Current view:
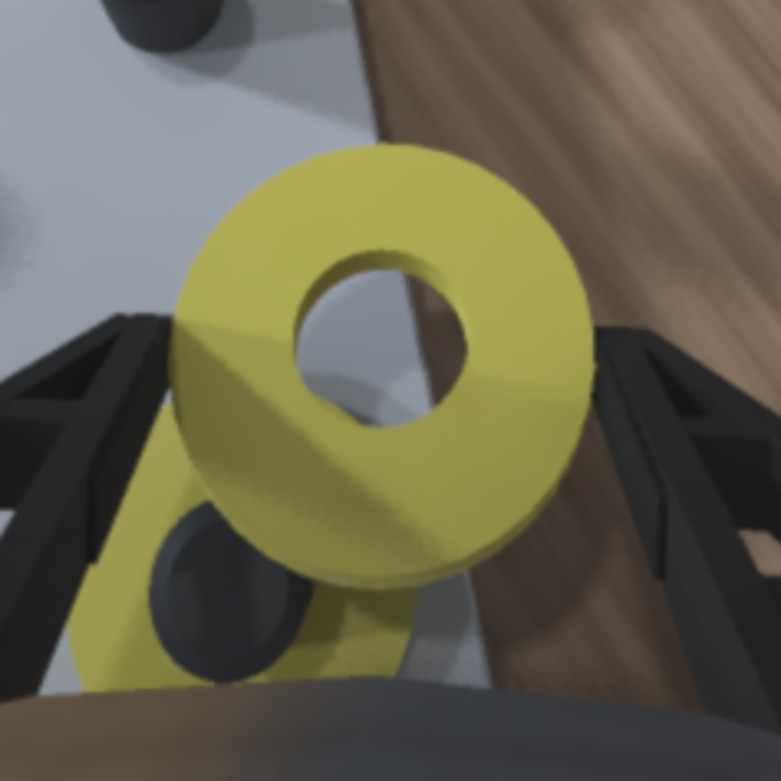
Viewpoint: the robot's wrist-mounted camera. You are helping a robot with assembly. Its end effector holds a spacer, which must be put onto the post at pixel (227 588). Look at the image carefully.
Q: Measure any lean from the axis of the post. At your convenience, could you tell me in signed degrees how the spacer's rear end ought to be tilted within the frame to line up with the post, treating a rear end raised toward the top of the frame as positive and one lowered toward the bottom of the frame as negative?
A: -17°
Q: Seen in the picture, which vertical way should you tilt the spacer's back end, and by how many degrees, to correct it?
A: Down, 17°
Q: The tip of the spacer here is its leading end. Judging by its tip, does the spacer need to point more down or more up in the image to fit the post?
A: up
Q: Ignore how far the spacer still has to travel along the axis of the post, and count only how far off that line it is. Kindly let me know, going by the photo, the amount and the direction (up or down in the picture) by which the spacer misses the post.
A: Up, 19.4 mm
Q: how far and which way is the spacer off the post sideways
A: 14.1 mm right
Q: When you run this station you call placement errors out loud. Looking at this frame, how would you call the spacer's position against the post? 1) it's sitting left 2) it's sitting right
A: 2
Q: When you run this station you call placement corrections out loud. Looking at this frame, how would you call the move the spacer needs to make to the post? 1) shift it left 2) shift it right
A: 1
